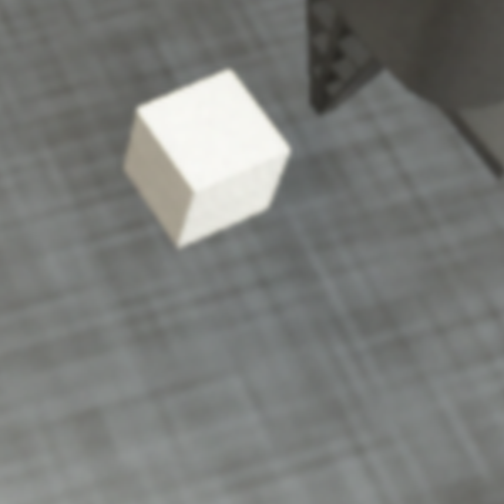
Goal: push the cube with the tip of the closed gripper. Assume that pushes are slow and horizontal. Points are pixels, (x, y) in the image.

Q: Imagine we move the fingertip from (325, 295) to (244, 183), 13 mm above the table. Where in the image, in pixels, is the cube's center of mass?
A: (203, 159)

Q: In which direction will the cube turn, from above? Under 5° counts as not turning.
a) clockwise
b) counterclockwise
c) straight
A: b
